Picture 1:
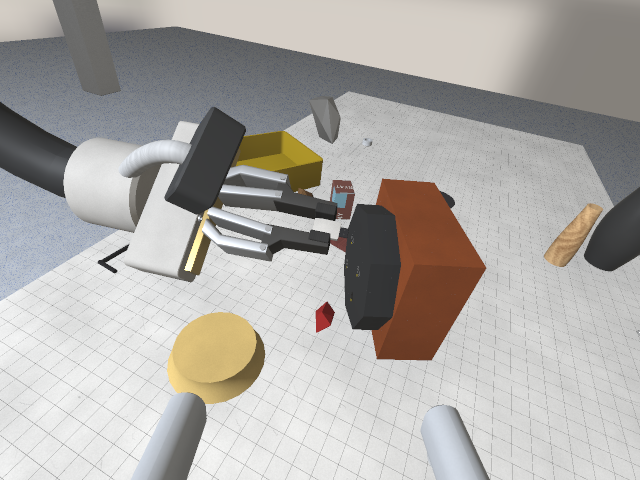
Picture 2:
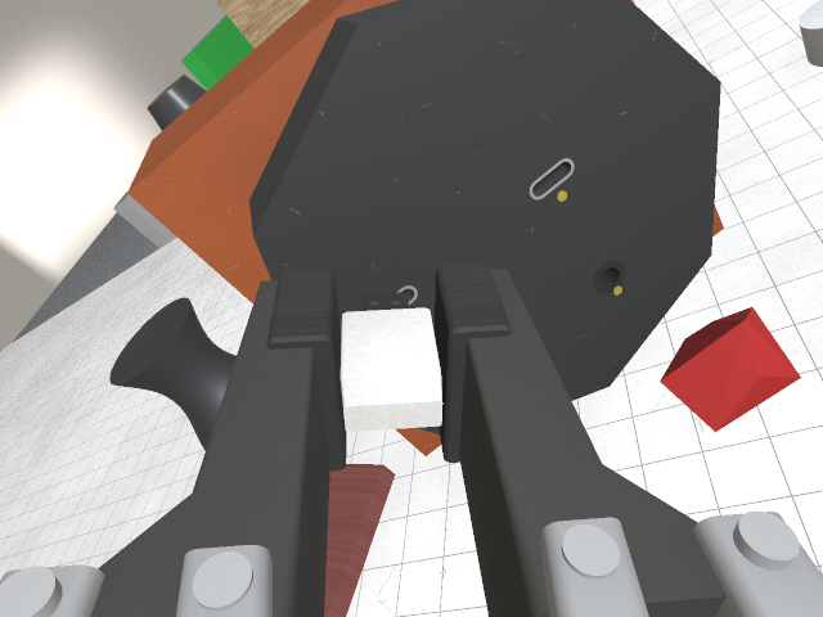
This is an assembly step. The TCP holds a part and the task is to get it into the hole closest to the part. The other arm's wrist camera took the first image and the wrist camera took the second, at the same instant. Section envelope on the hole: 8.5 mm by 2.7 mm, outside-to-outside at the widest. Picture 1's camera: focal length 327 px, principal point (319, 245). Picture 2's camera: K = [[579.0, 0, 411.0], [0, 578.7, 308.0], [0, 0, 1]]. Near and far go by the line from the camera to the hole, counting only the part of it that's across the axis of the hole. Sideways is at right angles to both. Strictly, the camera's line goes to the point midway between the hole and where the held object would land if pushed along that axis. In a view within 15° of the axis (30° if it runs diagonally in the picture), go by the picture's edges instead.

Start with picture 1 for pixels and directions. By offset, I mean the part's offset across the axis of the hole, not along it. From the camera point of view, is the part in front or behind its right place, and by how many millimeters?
In front, 3.2 mm

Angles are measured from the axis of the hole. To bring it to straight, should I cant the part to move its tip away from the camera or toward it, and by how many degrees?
Tip away from the camera, 10°

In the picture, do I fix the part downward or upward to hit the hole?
Fix it downward in the picture.

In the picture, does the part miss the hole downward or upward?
It misses upward in the picture.

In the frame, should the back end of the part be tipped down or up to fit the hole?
down
